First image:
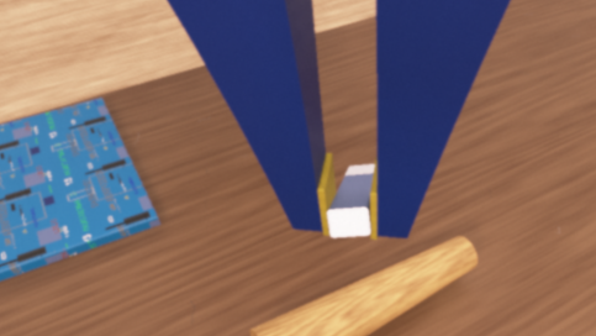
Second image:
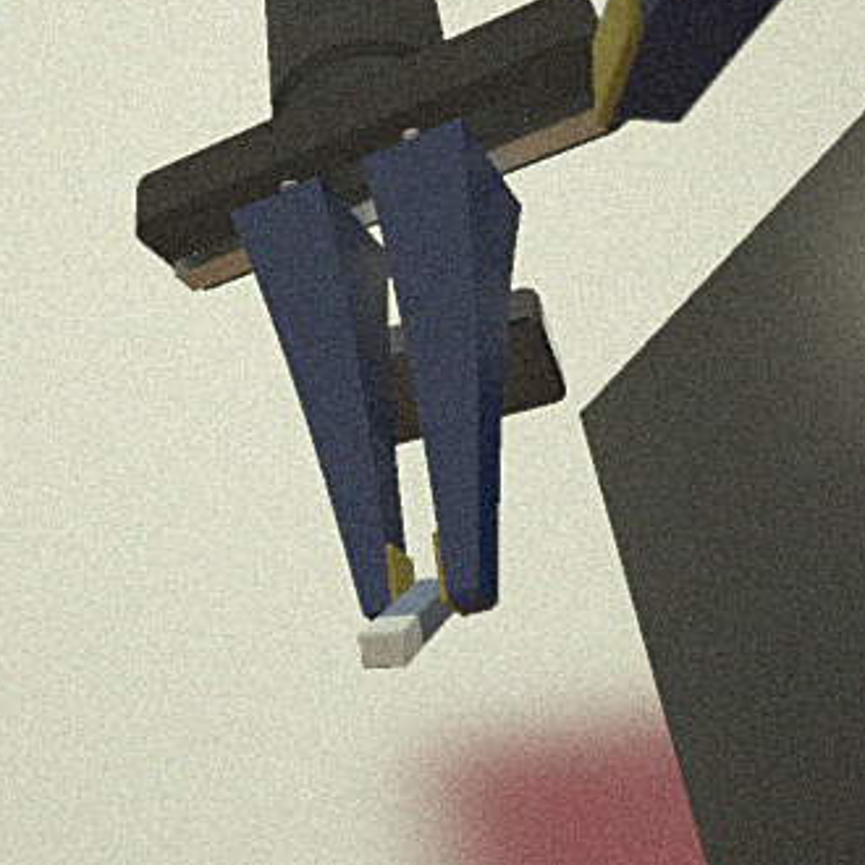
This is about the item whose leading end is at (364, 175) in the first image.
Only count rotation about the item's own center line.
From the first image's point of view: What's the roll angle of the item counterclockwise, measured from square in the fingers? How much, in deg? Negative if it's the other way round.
8

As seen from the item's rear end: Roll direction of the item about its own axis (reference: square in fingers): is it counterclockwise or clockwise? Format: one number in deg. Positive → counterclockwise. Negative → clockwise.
8

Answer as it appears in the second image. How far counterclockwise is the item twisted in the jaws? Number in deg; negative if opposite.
-8
